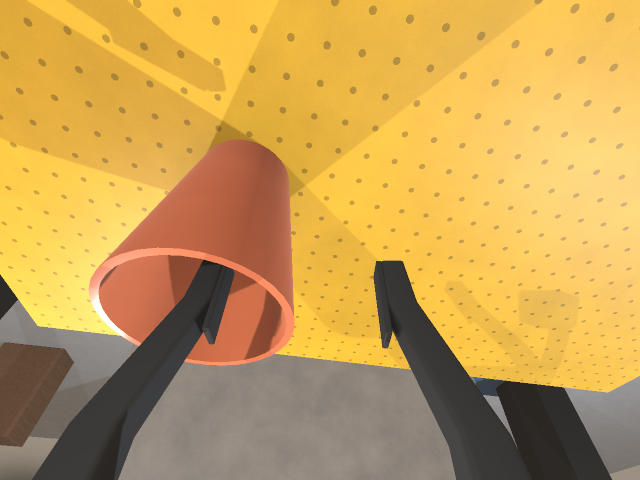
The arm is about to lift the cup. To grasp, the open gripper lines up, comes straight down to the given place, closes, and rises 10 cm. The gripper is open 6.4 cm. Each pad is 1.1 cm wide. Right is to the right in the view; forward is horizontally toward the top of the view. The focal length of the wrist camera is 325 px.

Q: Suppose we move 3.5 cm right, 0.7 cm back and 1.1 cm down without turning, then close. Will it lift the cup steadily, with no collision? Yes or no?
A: No
